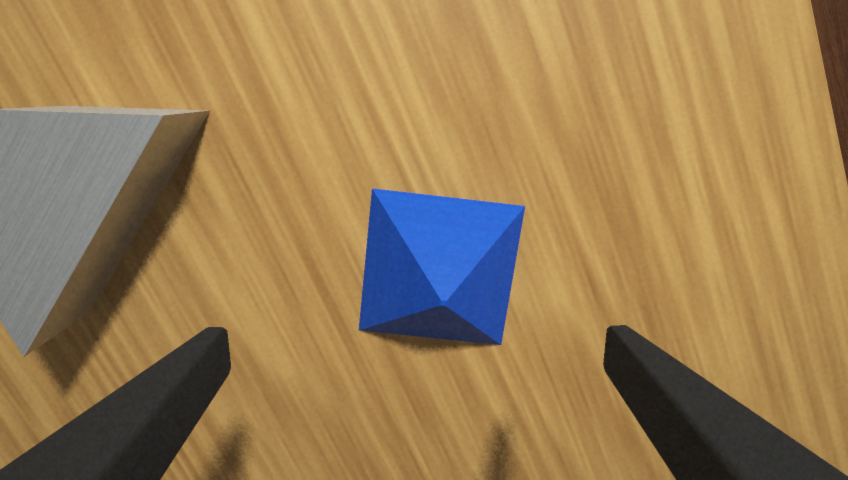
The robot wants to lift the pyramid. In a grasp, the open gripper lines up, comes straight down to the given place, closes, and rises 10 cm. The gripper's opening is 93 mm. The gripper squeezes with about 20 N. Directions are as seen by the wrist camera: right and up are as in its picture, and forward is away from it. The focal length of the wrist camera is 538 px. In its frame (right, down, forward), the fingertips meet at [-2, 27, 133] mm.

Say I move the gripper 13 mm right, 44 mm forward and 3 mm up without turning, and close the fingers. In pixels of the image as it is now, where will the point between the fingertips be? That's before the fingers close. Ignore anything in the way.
[460, 312]

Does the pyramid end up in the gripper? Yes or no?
No

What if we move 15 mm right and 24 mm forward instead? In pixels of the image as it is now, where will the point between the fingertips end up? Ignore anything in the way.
[469, 331]

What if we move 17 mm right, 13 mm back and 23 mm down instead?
[493, 460]
